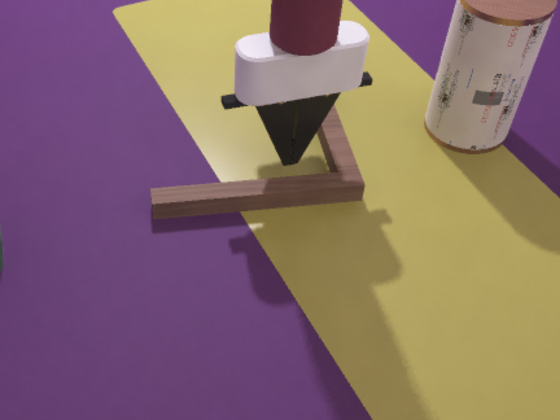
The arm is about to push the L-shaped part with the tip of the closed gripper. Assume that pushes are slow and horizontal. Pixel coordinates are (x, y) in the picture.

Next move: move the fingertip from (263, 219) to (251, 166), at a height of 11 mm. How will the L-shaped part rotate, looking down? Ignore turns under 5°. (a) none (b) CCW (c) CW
c

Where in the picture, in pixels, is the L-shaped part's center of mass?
(288, 167)
